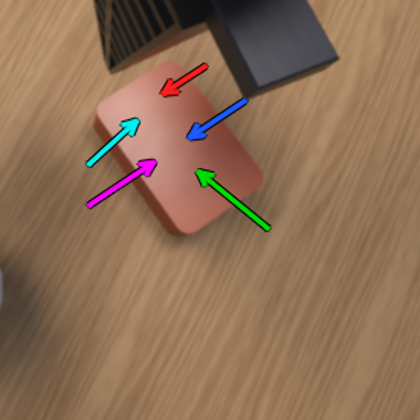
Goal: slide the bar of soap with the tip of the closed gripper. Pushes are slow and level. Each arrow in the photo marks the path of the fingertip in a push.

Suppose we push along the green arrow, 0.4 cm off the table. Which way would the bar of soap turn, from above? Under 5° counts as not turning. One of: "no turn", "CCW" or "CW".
no turn
